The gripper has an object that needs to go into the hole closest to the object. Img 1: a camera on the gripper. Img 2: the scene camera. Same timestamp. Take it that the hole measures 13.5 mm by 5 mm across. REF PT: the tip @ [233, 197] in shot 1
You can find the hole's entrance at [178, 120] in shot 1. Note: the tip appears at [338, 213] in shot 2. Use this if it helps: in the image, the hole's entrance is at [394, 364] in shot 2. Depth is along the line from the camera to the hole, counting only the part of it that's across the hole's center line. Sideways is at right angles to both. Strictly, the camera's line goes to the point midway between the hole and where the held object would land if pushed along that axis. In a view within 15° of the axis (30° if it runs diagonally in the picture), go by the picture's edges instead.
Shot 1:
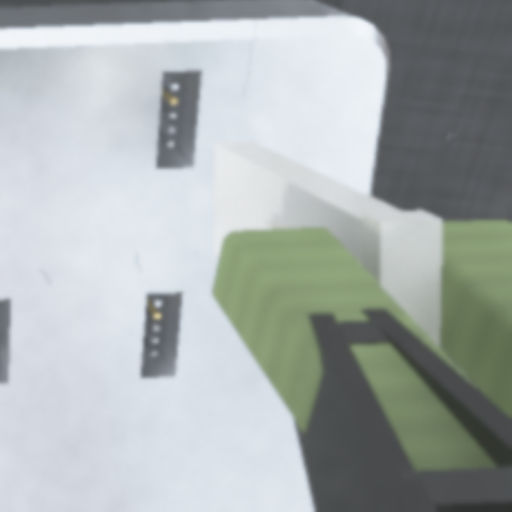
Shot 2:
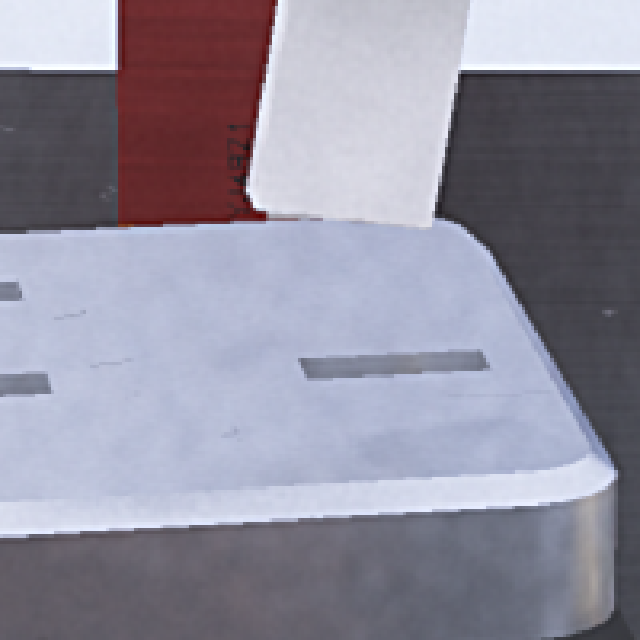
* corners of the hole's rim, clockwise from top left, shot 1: [162, 71], [202, 70], [193, 168], [155, 169]
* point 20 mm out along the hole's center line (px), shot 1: [270, 199]
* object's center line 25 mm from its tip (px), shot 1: [400, 300]
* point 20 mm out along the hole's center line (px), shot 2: [394, 100]
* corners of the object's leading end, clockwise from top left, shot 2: [245, 194], [421, 214], [430, 231], [253, 211]
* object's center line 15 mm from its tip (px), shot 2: [372, 13]
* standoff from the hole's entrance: 12 mm
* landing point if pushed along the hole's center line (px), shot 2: [338, 371]
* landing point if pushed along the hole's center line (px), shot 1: [183, 151]
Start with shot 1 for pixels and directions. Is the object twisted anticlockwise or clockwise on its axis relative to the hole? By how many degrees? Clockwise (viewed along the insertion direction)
0.0°
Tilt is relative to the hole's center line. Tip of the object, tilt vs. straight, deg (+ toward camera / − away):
-6.3°
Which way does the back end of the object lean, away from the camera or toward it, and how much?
Toward the camera, 6.3 degrees.
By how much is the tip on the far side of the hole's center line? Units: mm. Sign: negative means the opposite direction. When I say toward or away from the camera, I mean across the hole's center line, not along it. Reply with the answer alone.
4
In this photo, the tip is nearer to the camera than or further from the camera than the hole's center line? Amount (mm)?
further, 4 mm
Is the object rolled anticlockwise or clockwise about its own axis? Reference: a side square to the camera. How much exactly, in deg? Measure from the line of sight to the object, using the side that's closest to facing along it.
anticlockwise, 33.9°
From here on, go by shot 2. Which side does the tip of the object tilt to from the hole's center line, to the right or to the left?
left
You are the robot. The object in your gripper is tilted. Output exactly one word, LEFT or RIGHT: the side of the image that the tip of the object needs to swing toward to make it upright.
RIGHT
